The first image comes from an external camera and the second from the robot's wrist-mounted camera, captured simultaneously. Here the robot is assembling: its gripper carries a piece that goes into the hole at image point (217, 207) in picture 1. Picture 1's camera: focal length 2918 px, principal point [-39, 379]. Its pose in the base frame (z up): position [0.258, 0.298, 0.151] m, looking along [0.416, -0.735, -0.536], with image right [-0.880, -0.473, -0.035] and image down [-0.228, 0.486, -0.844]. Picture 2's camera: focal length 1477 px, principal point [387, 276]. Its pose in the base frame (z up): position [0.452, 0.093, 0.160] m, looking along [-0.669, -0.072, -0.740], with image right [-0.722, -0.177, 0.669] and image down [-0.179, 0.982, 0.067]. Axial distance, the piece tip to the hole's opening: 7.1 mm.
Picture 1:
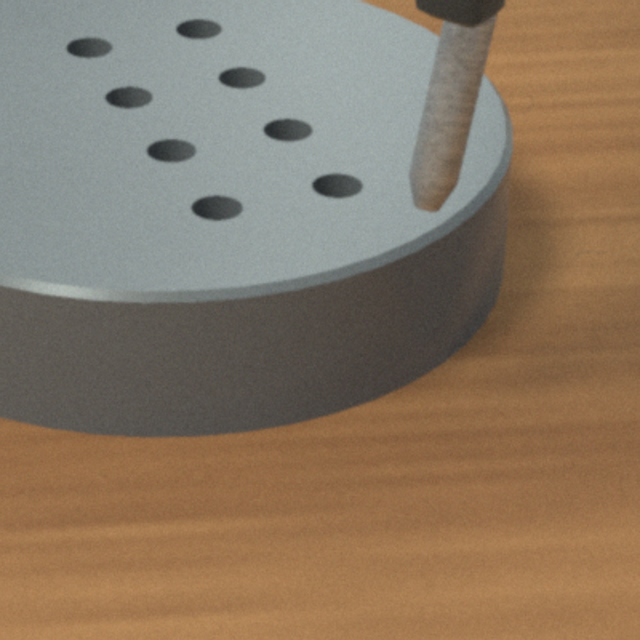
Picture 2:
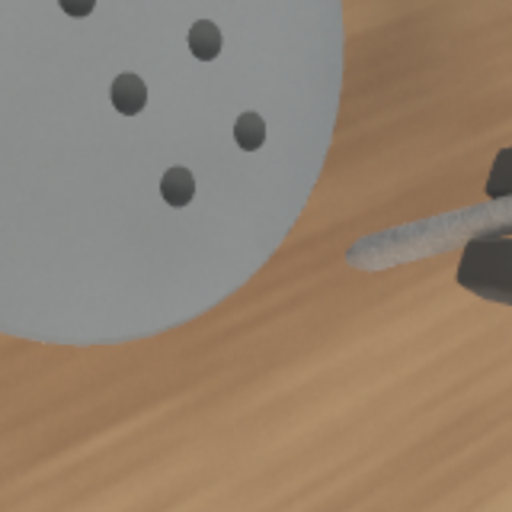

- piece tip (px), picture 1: [426, 207]
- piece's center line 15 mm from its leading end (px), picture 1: [463, 46]
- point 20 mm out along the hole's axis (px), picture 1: [219, 16]
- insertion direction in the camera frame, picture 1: [0.04, 0.84, 0.54]
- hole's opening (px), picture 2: [177, 186]
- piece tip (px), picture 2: [351, 258]
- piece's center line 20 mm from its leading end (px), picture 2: [479, 223]
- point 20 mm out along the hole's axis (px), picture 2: [283, 190]
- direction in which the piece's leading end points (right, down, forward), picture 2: [-0.75, 0.19, 0.64]
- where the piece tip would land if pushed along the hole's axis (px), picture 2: [314, 254]
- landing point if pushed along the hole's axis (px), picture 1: [422, 275]
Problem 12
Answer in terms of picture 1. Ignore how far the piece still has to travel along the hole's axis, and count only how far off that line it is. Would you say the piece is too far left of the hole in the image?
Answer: No
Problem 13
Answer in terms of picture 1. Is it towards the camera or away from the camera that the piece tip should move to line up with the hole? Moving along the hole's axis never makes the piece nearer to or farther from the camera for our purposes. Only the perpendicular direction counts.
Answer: away
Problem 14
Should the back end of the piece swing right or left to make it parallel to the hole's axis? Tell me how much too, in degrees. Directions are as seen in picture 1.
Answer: left, 9.9°
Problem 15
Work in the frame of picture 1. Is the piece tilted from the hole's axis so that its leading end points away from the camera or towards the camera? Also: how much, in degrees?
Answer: towards, 13.1°
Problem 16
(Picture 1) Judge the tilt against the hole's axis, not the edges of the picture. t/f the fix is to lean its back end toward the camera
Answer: true
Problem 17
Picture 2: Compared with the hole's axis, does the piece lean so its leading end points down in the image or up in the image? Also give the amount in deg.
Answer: down, 14.8°
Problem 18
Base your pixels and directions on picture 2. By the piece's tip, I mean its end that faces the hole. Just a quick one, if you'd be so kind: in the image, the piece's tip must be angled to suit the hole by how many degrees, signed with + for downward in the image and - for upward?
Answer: -14.8°
